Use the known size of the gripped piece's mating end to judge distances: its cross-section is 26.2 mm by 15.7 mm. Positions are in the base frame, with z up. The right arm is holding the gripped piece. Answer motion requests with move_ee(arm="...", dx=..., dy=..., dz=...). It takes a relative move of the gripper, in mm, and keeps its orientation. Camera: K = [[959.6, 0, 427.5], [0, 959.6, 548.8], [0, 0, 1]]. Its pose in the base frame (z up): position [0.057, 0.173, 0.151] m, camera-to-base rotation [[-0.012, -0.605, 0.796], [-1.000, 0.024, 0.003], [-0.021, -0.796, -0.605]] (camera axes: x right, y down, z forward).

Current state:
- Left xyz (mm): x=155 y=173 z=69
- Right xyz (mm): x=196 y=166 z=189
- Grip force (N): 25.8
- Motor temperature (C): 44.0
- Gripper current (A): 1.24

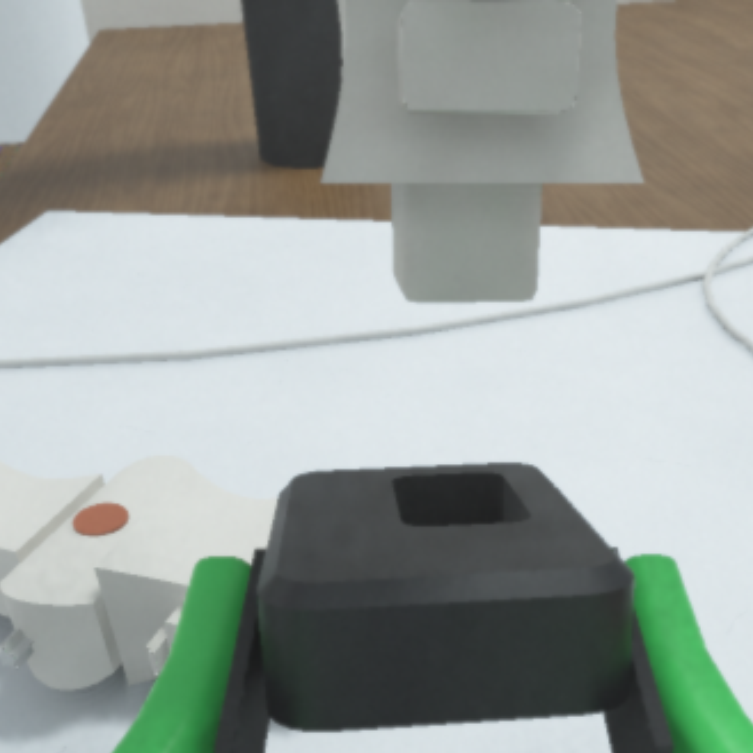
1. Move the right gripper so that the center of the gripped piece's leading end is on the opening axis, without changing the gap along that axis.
move_ee(arm="right", dx=0, dy=1, dz=0)
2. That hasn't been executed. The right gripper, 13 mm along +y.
move_ee(arm="right", dx=0, dy=13, dz=0)
